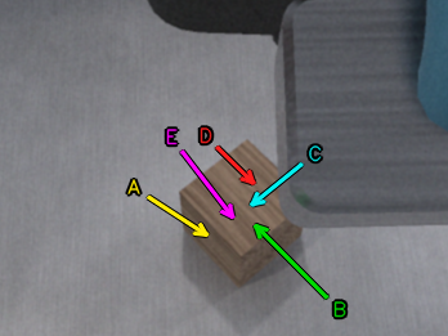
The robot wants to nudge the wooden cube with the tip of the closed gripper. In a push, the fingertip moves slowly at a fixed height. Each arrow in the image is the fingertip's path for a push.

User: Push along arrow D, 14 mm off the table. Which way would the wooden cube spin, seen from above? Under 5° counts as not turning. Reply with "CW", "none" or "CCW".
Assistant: CW
